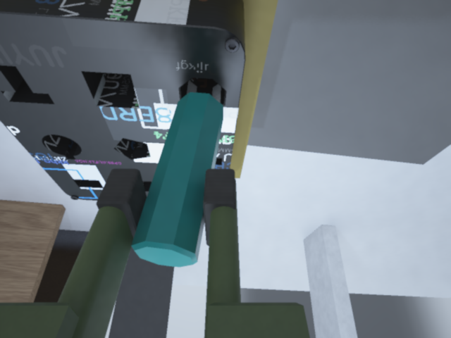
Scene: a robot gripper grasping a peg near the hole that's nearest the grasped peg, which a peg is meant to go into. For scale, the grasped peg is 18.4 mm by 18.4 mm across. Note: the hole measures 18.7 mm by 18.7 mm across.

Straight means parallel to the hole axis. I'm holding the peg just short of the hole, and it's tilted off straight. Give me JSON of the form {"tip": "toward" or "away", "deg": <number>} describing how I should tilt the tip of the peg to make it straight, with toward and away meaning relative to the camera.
{"tip": "toward", "deg": 1.6}

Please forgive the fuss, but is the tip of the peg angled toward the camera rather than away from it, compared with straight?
No

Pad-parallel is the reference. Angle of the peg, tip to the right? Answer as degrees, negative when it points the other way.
7.2

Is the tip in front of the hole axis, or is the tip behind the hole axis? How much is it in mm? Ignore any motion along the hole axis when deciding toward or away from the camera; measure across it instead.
0.0 mm
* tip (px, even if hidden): (201, 108)
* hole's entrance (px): (202, 96)
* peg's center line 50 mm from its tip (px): (173, 219)
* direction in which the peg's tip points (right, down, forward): [0.13, -0.81, 0.57]
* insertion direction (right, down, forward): [0.02, -0.84, 0.54]
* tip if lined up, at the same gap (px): (201, 108)
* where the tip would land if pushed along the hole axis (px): (202, 96)
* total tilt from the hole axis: 6.6°
